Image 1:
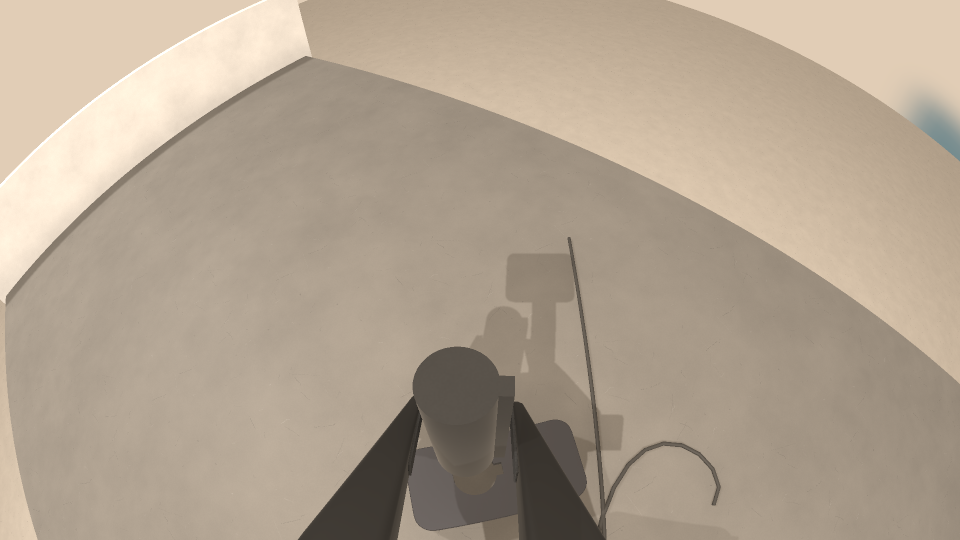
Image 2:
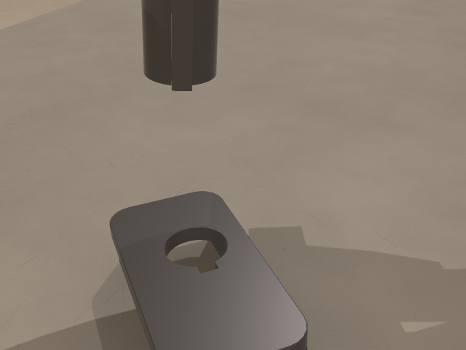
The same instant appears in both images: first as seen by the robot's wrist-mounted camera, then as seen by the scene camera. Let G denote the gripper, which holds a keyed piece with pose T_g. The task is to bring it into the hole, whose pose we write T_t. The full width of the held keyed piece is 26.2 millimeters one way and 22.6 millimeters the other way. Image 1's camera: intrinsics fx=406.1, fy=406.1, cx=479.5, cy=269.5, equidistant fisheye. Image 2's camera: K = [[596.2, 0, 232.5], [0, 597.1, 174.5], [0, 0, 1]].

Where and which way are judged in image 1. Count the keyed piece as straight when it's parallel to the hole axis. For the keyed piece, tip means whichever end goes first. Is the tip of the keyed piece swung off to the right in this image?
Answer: No.

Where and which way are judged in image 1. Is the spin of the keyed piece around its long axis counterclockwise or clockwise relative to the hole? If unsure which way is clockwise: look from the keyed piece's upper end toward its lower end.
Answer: Clockwise

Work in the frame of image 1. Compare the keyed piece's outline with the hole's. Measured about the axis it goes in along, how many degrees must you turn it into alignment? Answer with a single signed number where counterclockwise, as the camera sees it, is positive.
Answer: +15 degrees

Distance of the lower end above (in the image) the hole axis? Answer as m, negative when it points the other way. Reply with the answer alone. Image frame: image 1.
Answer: -0.0001

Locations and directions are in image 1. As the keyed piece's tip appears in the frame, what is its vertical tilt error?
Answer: Tip tilted down

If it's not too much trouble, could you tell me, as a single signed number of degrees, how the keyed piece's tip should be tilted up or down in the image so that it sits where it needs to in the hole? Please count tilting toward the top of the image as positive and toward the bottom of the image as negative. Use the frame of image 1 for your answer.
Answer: +5°

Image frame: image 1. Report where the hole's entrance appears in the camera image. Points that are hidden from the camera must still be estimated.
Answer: (474,473)

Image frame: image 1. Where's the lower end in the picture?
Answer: (465,448)

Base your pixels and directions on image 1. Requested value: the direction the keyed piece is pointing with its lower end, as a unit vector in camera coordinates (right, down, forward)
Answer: [0.01, 0.67, 0.74]

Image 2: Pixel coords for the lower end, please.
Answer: (180,71)

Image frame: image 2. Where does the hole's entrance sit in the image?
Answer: (195,246)

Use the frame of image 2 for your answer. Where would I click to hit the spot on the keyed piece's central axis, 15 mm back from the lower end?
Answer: (180,23)

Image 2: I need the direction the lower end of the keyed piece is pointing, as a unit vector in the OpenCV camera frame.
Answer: [-0.05, 0.85, 0.52]

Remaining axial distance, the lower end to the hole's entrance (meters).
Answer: 0.0674 m

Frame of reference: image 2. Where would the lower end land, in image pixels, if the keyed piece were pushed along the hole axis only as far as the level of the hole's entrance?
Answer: (195,245)

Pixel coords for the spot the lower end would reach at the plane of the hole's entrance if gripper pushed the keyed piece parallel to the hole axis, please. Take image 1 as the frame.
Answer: (473,474)
